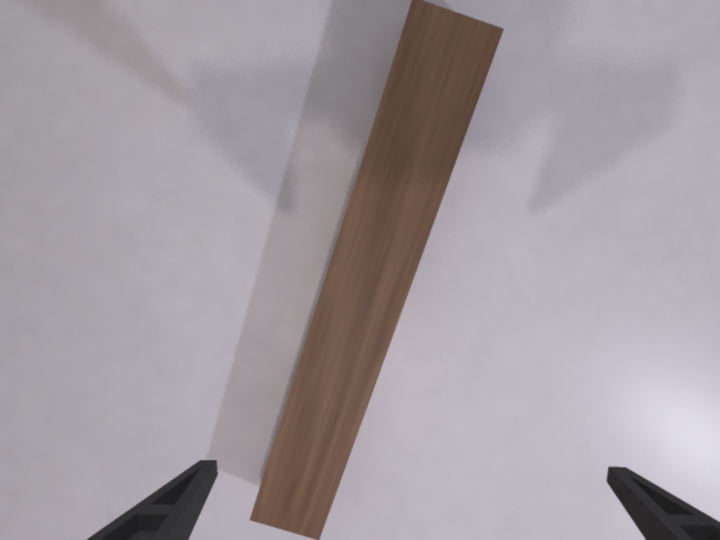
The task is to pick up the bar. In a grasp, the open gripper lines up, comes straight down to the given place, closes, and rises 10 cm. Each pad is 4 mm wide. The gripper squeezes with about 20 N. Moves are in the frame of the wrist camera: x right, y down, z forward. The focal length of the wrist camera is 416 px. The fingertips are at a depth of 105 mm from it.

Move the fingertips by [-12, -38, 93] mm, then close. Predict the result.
It's held firmly, and lifts cleanly.

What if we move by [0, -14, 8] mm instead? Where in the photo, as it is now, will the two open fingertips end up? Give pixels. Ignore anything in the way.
[226, 402] and [590, 407]

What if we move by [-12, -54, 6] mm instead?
[182, 256] and [549, 257]

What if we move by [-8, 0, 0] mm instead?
[185, 467] and [574, 474]
